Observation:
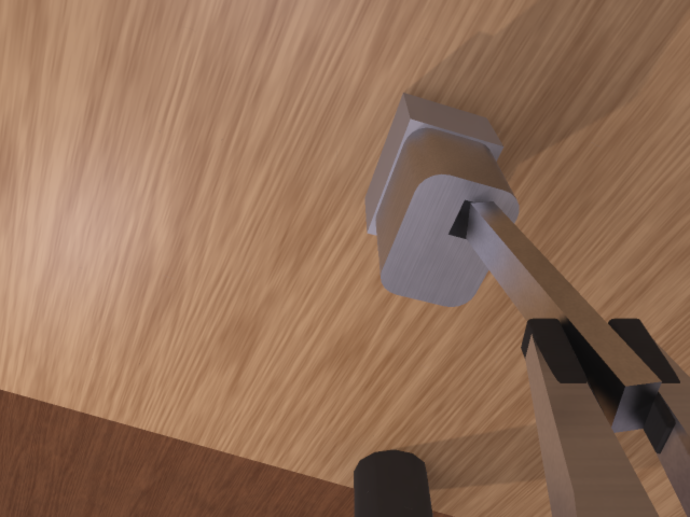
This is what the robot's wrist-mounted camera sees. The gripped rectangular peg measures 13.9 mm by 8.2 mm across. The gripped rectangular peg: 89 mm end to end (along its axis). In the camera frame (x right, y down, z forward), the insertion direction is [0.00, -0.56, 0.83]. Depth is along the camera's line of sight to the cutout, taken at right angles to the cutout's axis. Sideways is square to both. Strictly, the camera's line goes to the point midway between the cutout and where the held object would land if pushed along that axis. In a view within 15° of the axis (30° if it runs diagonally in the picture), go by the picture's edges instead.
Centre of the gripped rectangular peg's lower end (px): (479, 220)
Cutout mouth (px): (468, 220)
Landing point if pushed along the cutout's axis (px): (478, 218)

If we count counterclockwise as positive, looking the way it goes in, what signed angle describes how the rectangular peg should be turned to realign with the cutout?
-17°

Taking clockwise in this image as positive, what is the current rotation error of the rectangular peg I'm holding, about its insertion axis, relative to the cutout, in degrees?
-17°

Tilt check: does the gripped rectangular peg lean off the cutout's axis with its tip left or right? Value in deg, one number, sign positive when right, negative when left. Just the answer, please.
-10

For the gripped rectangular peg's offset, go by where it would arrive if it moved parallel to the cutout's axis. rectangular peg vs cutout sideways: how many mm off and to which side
3.7 mm, right

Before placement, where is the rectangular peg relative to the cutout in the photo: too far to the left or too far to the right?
It's too far to the right.
